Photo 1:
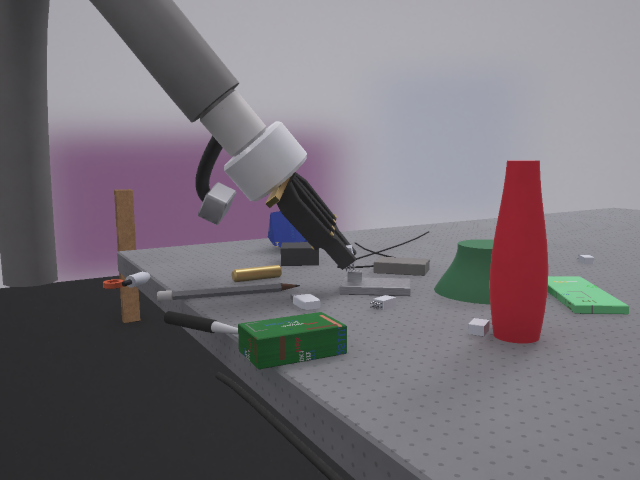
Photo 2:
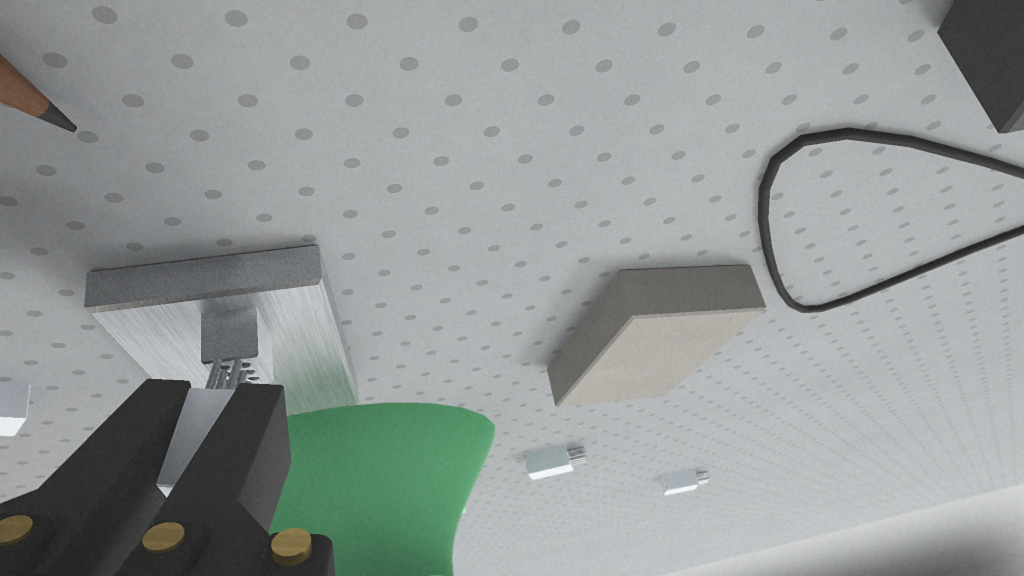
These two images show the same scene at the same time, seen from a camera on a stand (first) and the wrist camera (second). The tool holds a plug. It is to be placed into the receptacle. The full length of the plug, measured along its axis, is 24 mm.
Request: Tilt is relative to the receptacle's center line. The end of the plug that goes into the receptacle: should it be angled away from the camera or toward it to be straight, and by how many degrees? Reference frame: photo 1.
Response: Toward the camera, 12.8°
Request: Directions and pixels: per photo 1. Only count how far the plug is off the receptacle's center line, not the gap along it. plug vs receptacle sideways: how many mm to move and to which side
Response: 4.4 mm, right
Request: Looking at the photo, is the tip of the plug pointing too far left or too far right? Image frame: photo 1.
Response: It's pointing too far right.
